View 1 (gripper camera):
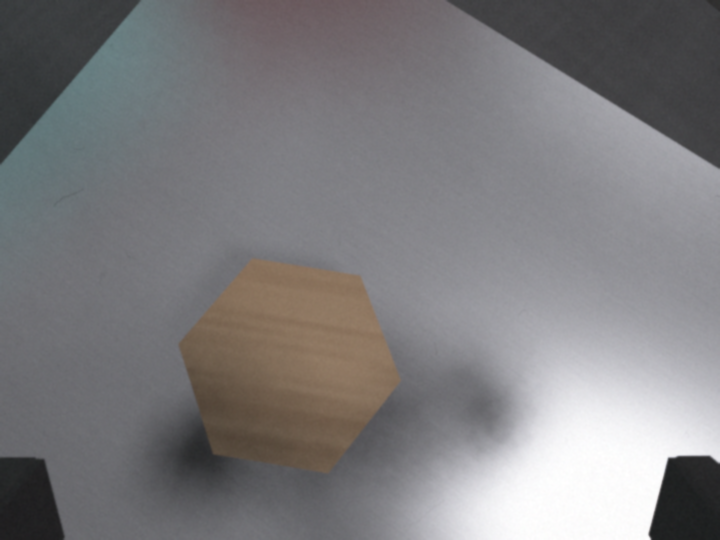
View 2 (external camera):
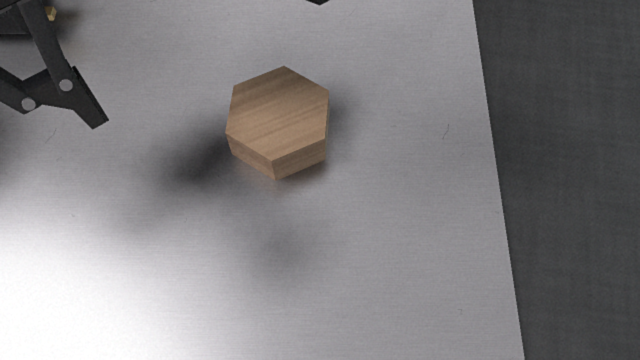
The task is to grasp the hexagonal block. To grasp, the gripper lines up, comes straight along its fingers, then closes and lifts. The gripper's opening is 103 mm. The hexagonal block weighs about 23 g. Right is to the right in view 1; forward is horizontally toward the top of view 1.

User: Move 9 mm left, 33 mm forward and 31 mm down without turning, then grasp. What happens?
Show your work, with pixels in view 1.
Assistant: Open fingertips: (104, 319) and (530, 319)
Their height above the table: 20 mm
Way in: clear.
The fingers overlap it by 6 mm from their tips.
Width at the pads: 50 mm
Once gripped, the pads press on it about 10° from head-on.
Weight: about 23 g
Center of mass: (294, 361)
The pads can hold that.
Answer: It's held firmly, and lifts cleanly.
